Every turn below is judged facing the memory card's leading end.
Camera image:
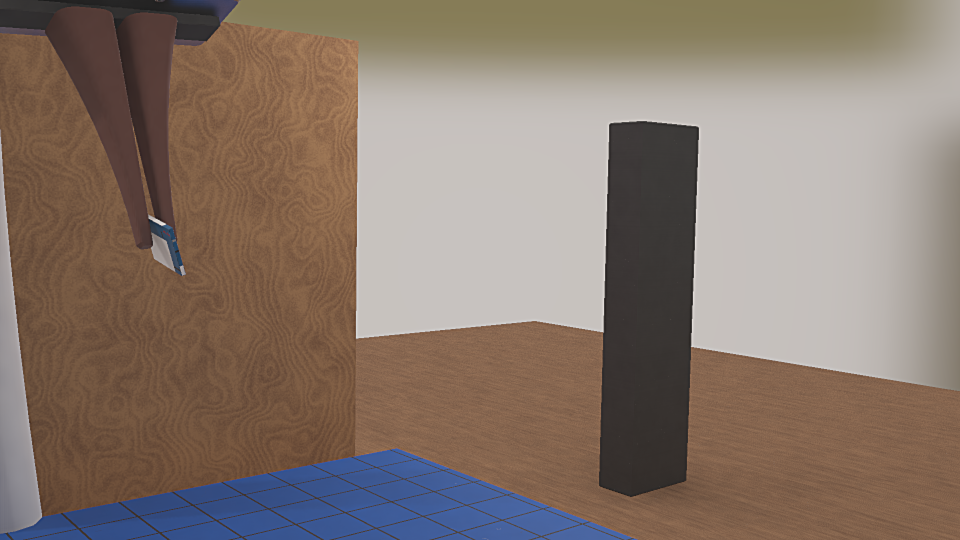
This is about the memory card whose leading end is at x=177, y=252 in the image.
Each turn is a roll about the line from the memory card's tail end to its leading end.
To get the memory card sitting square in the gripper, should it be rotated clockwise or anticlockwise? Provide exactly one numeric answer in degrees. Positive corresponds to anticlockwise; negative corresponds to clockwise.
-17
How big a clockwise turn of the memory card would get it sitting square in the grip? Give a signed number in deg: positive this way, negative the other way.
17
